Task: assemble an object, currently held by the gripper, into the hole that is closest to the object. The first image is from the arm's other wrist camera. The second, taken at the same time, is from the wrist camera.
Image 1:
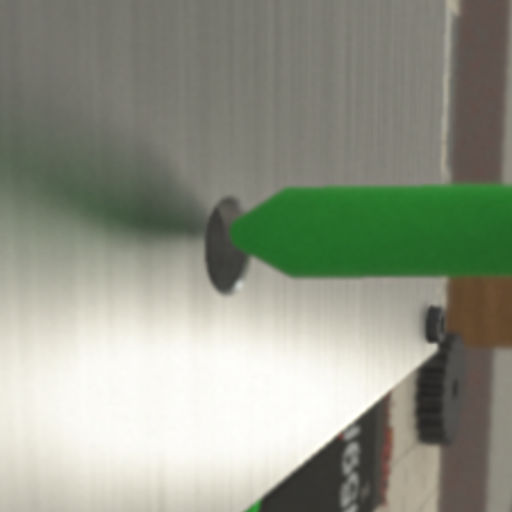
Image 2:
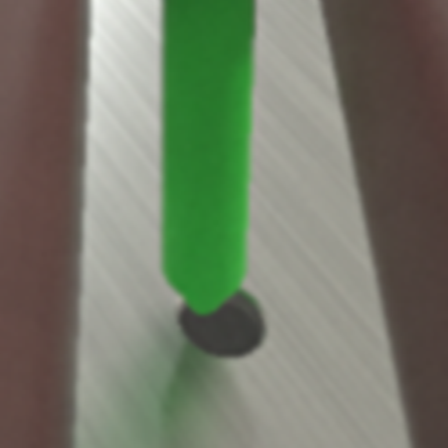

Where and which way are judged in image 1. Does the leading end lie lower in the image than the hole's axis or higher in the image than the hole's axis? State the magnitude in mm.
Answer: higher, 1.0 mm
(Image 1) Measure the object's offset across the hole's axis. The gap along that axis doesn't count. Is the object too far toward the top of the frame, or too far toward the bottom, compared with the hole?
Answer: Too far toward the top
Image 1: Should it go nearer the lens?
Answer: No
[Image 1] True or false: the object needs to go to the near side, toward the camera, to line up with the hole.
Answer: False
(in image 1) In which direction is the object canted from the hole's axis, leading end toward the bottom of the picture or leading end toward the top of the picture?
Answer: down
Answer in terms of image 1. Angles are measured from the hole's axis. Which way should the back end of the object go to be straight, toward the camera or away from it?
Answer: Away from the camera, by 7.5°.
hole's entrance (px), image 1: x=229, y=246
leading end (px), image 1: x=238, y=233
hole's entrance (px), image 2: x=221, y=318
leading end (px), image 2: x=202, y=302
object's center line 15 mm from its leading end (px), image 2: x=205, y=162
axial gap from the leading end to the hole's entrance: 1.3 mm
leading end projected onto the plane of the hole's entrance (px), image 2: x=200, y=313
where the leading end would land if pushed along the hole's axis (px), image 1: x=220, y=232
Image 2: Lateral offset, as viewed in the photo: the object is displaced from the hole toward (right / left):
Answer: Left
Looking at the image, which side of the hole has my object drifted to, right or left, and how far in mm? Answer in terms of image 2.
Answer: Left, 1.8 mm
